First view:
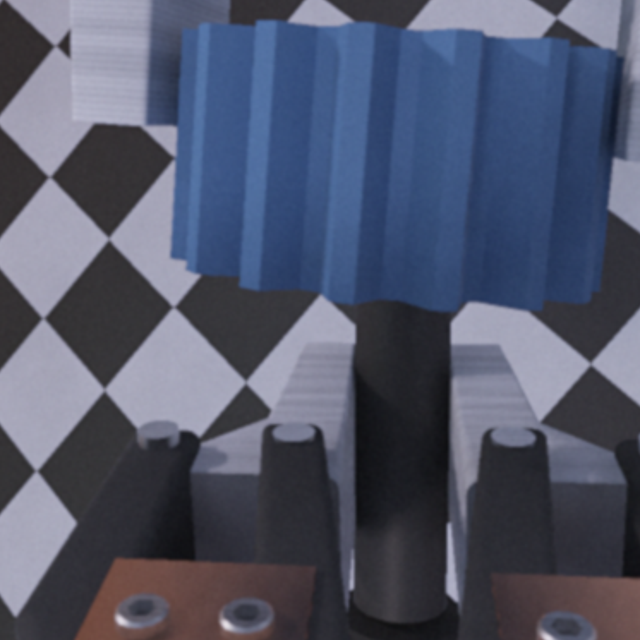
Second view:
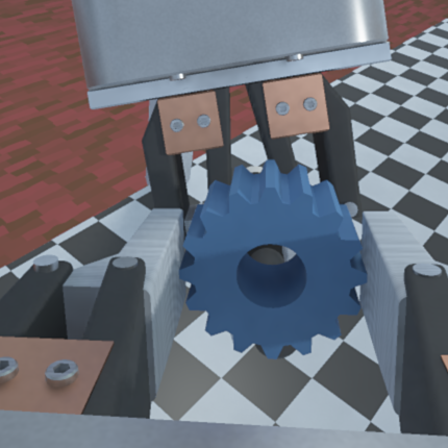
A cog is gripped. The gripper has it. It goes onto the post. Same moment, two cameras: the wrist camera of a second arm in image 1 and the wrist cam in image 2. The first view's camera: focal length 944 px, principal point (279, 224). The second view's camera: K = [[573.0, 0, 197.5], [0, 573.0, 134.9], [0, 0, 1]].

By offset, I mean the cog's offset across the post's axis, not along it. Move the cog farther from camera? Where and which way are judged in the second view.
Yes
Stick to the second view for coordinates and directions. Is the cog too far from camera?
No
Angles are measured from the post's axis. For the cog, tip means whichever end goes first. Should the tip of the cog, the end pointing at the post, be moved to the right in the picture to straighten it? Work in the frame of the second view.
No
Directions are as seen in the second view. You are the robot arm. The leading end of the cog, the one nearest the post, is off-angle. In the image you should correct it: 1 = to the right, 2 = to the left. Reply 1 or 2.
2
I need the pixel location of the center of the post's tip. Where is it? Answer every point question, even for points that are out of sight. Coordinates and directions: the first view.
(403, 258)
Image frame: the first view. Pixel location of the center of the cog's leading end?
(380, 266)
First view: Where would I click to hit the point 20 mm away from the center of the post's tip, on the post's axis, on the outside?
(405, 110)
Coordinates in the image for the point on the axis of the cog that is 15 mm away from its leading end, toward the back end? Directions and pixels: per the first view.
(391, 118)
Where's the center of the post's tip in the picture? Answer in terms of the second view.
(277, 342)
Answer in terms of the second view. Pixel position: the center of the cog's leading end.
(271, 237)
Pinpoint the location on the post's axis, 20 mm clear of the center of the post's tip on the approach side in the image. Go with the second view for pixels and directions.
(284, 388)
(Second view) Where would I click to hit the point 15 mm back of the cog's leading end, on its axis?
(271, 262)
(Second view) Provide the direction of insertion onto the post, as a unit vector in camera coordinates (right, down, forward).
[0.05, -0.23, 0.97]
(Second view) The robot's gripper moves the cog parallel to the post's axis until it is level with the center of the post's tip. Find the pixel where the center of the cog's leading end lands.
(270, 232)
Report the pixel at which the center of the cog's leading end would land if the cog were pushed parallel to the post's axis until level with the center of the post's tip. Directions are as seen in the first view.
(379, 300)
